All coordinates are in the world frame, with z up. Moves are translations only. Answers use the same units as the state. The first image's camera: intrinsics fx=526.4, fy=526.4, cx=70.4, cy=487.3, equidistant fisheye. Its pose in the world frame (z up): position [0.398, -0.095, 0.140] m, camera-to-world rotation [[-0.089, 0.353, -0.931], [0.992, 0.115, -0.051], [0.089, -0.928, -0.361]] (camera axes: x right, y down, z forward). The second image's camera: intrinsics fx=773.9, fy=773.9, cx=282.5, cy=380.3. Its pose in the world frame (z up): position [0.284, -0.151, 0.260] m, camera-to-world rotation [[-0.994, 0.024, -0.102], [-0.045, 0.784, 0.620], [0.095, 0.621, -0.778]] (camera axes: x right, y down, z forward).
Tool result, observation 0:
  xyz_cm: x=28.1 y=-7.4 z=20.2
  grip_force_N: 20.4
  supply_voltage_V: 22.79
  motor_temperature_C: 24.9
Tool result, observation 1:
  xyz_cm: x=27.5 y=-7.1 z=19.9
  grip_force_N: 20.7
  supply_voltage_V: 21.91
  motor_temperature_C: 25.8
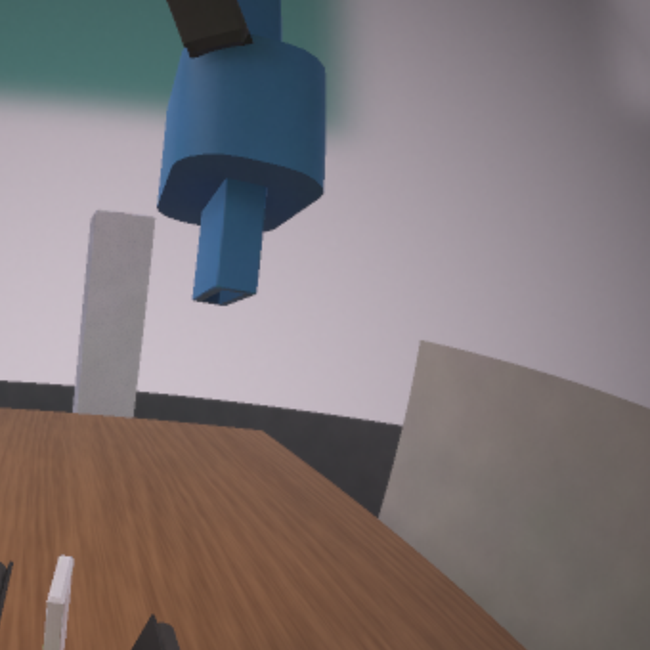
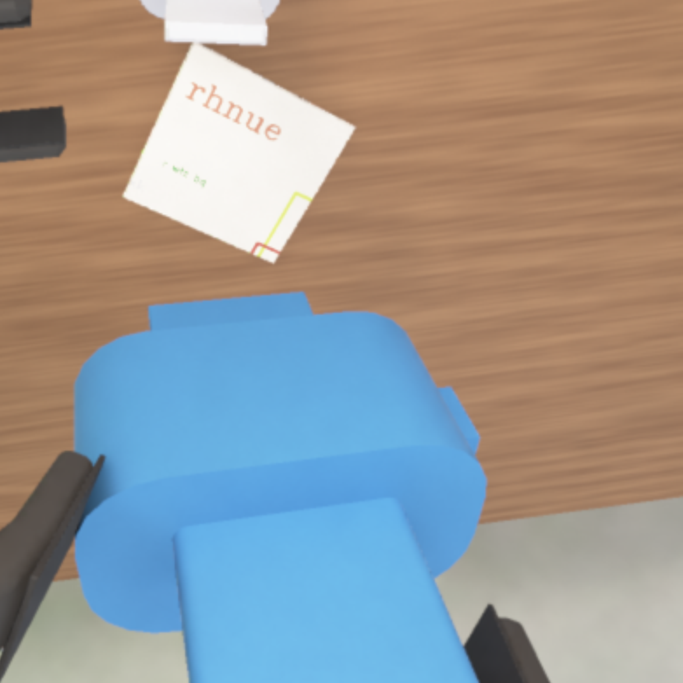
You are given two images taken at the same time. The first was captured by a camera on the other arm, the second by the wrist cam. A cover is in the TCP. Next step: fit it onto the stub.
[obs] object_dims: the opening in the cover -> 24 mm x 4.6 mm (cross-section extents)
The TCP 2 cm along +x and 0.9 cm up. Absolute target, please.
x=29.5 y=-7.1 z=20.8

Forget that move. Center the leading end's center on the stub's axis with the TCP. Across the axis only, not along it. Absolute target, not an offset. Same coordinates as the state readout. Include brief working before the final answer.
Now at x=27.5 y=-7.1 z=19.9
Move by x=0.0 y=-2.9 z=0.0
x: 27.5 + 0.0 = 27.5
y: -7.1 - 2.9 = -10.0
z: 19.9 + 0.0 = 19.9
Answer: x=27.5 y=-10.0 z=19.9
